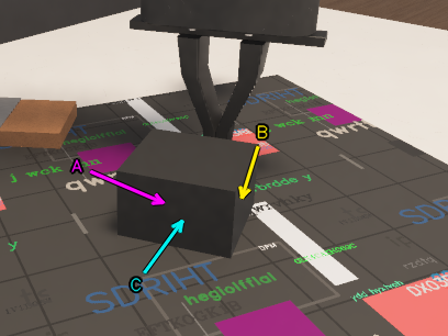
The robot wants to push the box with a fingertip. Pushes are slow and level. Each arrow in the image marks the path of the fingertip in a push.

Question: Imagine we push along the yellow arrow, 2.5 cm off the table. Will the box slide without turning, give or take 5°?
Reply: No.
